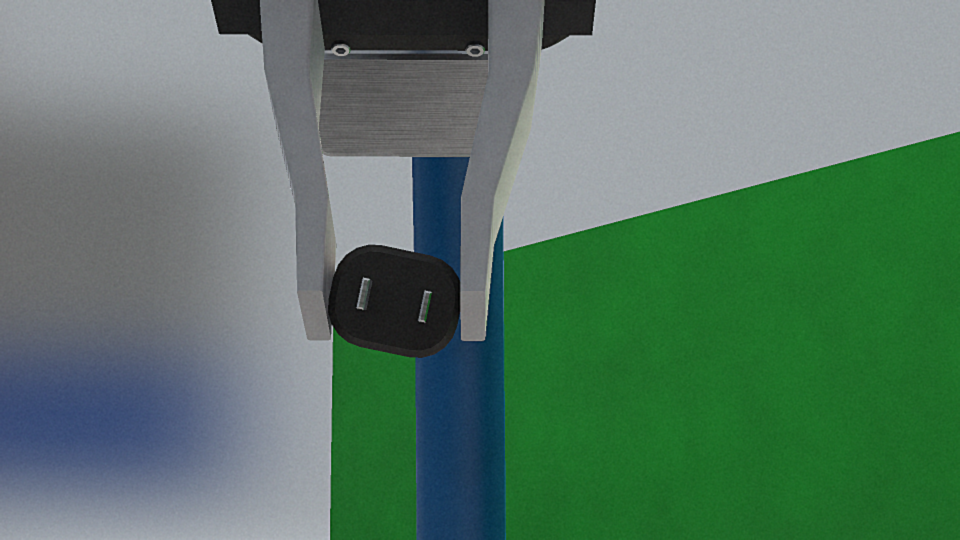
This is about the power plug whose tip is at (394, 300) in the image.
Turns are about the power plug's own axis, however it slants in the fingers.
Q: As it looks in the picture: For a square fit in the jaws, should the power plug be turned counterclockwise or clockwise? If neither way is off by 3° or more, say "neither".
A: Counterclockwise

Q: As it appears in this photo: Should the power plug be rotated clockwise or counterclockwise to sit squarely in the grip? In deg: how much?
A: Counterclockwise, 11.7°

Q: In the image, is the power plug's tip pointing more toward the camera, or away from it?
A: Toward
